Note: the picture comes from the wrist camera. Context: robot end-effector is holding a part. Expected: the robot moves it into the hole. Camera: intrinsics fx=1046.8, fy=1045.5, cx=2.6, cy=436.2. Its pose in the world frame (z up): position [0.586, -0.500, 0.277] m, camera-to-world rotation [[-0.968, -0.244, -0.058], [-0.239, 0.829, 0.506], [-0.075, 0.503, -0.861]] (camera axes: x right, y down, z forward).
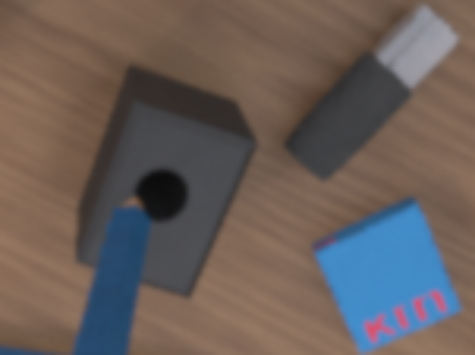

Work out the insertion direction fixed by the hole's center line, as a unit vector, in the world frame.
[0.00, 0.00, -1.00]
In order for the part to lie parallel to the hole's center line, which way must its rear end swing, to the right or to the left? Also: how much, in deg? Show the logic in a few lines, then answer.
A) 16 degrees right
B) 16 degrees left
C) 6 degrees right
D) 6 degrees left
Leading end at [135, 198]
50 mm back along its center line: [115, 283]
If it were straight, that would be at [144, 282]
The difference has a component of 28.8 px to the left
At about 5.49 px/mm, that's 28.8 / 5.49 = 5.2 mm
Its rear end leans asin(5.2 / 50) = 6° that way, so its leading end points to the right
So: C
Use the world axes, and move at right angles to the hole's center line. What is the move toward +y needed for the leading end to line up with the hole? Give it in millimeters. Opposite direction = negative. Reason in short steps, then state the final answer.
Move to the right ≈ 5.8 mm, along [-0.90, -0.44, 0.00]
Move further from the camera ≈ 0.9 mm, along [-0.44, 0.90, 0.00]
y: 5.8 × -0.44 + 0.9 × 0.9 = -1.7 mm
So: -1.7
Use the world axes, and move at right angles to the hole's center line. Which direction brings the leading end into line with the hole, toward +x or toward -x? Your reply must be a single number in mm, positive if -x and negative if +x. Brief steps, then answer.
Move to the right ≈ 5.8 mm, along [-0.90, -0.44, 0.00]
Move further from the camera ≈ 0.9 mm, along [-0.44, 0.90, 0.00]
x: 5.8 × -0.9 + 0.9 × -0.44 = -5.6 mm
So: +5.6
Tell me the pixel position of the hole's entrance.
[161, 195]
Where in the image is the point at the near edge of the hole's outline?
[157, 168]
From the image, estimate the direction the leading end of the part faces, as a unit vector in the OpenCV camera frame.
[0.18, -0.51, 0.84]
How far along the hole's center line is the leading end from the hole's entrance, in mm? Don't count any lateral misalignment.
1.6 mm
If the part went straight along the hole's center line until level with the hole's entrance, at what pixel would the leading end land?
[134, 196]
